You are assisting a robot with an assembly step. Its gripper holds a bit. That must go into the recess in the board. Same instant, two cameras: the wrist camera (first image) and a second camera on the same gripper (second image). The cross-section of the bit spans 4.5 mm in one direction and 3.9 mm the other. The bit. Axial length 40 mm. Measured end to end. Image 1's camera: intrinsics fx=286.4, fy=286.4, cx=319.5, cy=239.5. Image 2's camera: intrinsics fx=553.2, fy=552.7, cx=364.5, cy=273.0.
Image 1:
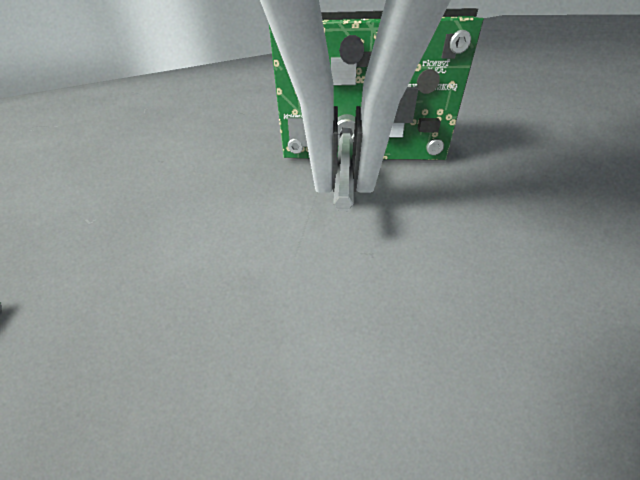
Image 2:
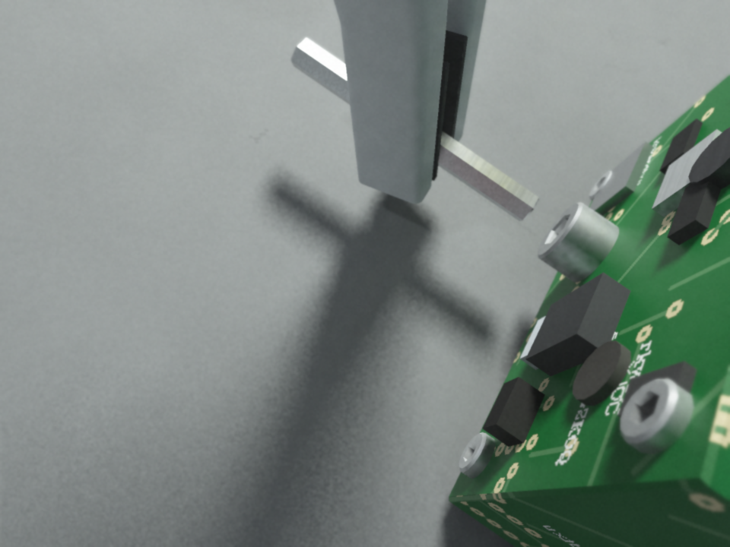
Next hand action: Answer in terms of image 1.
It's lined up and straight, so guide it straight in.
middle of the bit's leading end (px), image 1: [346, 139]
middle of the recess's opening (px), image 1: [346, 134]
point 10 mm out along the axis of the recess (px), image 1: [345, 145]
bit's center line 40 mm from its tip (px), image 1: [343, 203]
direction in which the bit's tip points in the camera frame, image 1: [0.09, -0.63, 0.77]
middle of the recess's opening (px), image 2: [557, 229]
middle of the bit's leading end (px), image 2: [530, 210]
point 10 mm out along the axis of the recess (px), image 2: [499, 189]
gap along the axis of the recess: 4.7 mm
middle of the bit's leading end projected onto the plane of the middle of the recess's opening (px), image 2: [557, 228]
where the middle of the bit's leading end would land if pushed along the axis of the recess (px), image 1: [346, 134]
